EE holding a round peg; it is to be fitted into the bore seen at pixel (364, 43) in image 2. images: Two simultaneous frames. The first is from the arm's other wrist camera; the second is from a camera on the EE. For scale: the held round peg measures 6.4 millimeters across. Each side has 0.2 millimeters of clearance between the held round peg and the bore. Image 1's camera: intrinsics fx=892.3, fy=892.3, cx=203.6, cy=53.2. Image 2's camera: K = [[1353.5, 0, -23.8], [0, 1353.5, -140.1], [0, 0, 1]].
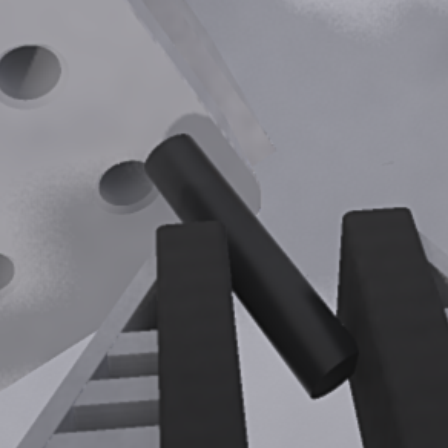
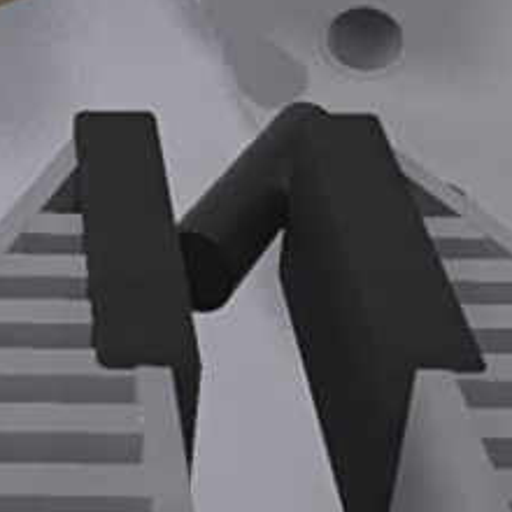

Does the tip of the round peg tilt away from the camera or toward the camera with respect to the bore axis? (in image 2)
Away
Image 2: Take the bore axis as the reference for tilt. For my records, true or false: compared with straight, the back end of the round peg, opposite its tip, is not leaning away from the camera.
True
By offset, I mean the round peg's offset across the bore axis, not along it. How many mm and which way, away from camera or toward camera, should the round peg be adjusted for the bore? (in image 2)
7.1 mm toward the camera.
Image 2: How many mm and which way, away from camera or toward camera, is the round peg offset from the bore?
7.1 mm away from the camera.
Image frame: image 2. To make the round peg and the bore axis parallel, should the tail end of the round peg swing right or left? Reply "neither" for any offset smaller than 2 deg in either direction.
Right
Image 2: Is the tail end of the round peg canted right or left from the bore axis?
Left
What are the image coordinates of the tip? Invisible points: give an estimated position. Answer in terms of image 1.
x=169, y=155
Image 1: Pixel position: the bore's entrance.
x=128, y=187
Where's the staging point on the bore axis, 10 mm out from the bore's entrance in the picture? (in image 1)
x=149, y=247
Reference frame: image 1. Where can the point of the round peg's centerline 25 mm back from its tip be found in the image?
x=310, y=339
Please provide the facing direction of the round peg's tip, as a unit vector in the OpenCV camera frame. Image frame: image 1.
[-0.54, -0.61, 0.57]
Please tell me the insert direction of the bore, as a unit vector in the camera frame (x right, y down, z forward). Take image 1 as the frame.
[-0.29, -0.52, 0.80]
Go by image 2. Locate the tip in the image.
x=307, y=135
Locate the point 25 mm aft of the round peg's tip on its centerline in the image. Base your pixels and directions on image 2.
x=212, y=248
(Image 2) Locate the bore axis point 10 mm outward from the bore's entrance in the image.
x=365, y=107
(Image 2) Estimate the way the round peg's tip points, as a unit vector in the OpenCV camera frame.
[0.50, -0.17, 0.85]
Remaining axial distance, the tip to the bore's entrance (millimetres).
4.9 mm
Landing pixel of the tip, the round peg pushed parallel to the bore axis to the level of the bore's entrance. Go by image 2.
x=308, y=104
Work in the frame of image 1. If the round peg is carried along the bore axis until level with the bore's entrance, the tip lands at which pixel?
x=158, y=129
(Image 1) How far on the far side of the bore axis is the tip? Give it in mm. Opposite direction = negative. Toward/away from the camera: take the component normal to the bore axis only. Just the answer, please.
-6.6
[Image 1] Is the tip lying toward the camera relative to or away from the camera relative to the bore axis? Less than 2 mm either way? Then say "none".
Toward
